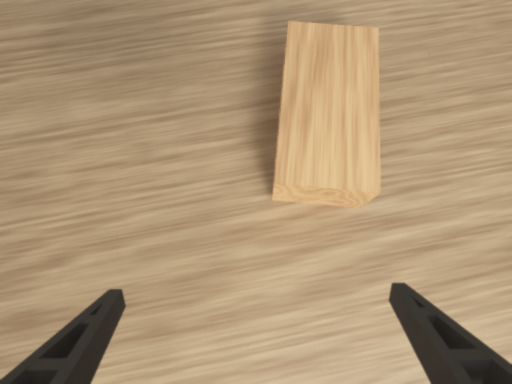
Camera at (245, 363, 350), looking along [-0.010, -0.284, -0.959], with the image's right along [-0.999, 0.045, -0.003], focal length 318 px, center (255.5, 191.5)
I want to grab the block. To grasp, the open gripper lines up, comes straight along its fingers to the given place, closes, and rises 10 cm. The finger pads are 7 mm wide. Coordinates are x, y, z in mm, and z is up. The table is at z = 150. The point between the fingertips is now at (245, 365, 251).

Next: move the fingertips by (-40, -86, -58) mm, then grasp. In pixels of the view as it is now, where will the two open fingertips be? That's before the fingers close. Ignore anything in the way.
(250, 126) and (394, 123)

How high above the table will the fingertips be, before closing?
43 mm

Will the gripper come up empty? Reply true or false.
true

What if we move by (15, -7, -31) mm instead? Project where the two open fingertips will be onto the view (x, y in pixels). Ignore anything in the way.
(117, 278) and (317, 273)

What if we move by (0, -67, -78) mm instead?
(185, 174) and (318, 171)
